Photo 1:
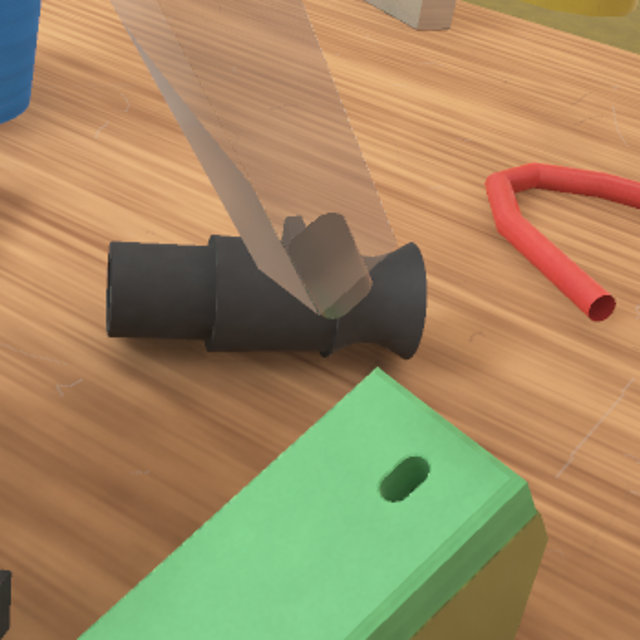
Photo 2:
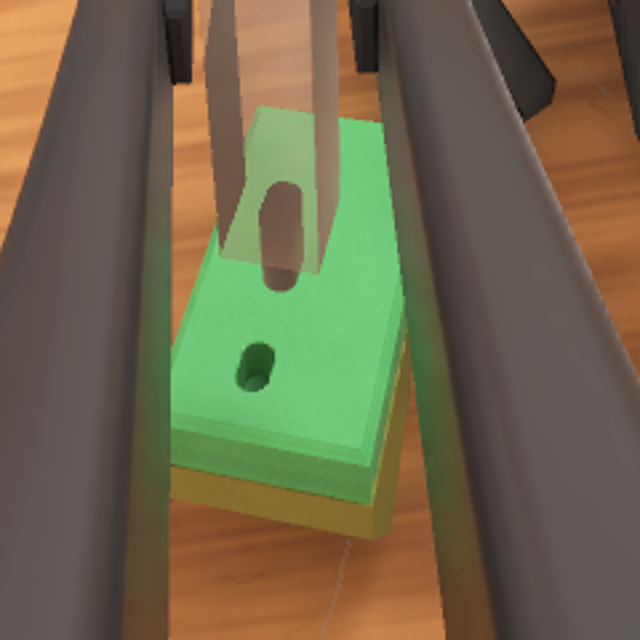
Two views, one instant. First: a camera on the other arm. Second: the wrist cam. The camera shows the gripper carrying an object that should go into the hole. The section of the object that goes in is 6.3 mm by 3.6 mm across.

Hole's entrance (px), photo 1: (404, 477)
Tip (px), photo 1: (345, 296)
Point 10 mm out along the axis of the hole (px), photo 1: (382, 430)
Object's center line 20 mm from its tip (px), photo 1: (278, 155)
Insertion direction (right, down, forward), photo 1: [0.30, 0.58, 0.76]
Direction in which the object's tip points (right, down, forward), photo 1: [0.32, 0.57, 0.76]
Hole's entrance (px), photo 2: (255, 365)
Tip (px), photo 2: (283, 268)
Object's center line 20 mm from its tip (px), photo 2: (276, 126)
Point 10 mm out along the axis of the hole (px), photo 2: (250, 309)
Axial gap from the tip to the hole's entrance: 24.0 mm
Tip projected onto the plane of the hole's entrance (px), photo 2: (291, 410)
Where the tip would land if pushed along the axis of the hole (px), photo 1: (402, 425)
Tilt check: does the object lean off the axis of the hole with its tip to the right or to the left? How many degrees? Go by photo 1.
1.1° right
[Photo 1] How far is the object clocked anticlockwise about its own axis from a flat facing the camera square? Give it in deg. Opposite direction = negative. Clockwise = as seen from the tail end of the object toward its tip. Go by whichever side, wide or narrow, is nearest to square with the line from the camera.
21.6
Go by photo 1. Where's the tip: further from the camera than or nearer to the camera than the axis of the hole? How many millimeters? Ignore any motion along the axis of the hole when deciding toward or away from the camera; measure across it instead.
6.8 mm further
